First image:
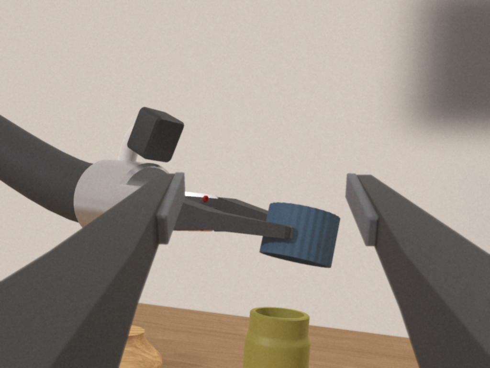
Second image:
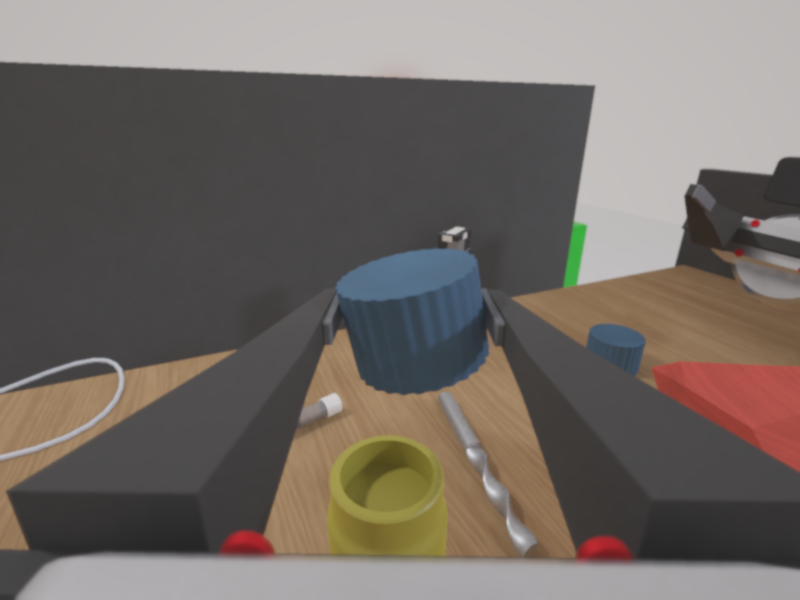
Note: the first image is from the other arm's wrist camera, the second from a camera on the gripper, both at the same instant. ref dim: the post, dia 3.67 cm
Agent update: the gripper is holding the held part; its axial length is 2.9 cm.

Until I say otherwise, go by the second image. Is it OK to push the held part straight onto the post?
Not yet. Tilt the held part's back end 12° right, pivoting on its leading end. Shift the held part 11.3 mm left and 15.0 mm towards the camera. Then slide it straight on.
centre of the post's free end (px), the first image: (279, 312)
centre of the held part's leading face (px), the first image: (294, 259)
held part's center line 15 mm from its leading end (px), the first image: (300, 234)
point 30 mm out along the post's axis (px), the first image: (283, 263)
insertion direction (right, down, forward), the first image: [-0.08, 1.00, -0.03]
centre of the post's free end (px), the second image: (386, 472)
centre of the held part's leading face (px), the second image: (422, 355)
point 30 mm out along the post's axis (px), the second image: (385, 394)
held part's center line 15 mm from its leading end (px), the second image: (413, 313)
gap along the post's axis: 34.5 mm
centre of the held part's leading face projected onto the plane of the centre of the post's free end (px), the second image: (420, 440)
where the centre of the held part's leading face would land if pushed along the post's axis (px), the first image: (290, 319)
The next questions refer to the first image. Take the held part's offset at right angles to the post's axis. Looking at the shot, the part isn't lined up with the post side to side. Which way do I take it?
Left
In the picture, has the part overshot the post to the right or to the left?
It has overshot to the right.
